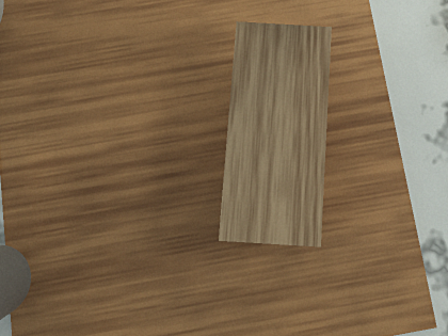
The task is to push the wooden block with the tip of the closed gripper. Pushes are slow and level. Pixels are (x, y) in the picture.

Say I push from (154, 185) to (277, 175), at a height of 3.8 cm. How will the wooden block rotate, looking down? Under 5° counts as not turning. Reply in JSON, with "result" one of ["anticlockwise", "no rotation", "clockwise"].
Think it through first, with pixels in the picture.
In the picture, it goes mostly right.
The center of mass is at (279, 136).
The push's line passes below the center of mass.
Pushing right, below the center of mass, turns it counterclockwise.
Answer: {"result": "anticlockwise"}
